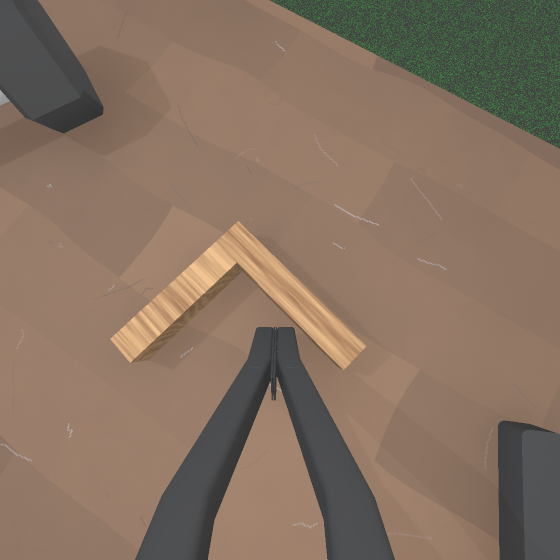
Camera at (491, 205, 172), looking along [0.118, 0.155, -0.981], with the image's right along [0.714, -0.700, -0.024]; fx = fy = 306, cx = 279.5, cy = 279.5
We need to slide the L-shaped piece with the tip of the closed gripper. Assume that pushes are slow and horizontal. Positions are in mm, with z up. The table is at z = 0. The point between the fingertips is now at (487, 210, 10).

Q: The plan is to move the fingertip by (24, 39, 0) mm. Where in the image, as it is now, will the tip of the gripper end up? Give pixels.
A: (257, 254)

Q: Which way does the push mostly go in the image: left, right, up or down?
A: up

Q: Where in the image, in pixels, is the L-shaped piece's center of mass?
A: (241, 298)

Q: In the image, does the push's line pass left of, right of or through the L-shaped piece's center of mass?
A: Right of it

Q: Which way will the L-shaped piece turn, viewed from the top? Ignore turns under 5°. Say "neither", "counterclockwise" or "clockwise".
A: counterclockwise

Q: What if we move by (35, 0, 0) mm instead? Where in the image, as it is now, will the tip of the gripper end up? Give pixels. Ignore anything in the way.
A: (322, 290)

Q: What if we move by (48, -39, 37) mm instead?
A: (425, 323)

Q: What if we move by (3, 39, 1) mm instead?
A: (229, 281)
